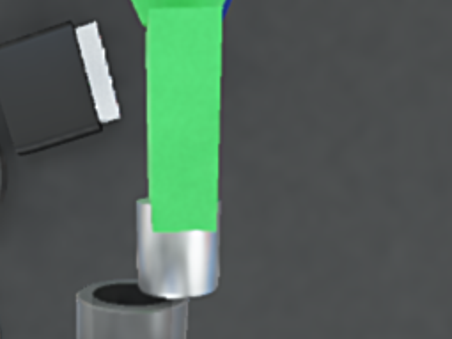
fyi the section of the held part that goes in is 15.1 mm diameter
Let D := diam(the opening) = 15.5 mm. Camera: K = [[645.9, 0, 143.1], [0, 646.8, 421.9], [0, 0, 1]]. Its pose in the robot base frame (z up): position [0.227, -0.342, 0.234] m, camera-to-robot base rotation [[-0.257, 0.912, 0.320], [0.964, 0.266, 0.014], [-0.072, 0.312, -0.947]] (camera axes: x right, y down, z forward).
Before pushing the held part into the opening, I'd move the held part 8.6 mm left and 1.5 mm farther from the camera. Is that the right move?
No. Tilt the held part's rear end 3 degrees right and 3 degrees closer to the camera, pivoting on its tip. Then make that move, and guide it straight in.
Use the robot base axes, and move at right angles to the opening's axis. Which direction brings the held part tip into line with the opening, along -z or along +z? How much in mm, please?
-z, 1.0 mm
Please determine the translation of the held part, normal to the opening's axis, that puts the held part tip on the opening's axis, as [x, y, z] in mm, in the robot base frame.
[1.7, -8.5, -1.0]
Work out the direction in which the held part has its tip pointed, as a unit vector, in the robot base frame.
[0.96, 0.27, -0.12]
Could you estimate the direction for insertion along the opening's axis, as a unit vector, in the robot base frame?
[0.96, 0.22, -0.16]
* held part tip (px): (178, 287)
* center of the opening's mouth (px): (132, 293)
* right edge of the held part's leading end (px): (215, 287)
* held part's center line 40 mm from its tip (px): (178, 43)
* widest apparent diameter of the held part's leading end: 75 px
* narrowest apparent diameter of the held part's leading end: 18 px
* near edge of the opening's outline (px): (130, 306)
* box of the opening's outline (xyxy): [92, 282, 172, 306]
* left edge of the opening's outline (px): (92, 292)
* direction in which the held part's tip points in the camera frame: [0.02, 0.91, 0.42]
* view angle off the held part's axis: 77 degrees
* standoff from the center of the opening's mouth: 1.9 mm
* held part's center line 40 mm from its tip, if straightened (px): (191, 42)
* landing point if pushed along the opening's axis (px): (177, 297)
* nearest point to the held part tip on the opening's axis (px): (132, 284)
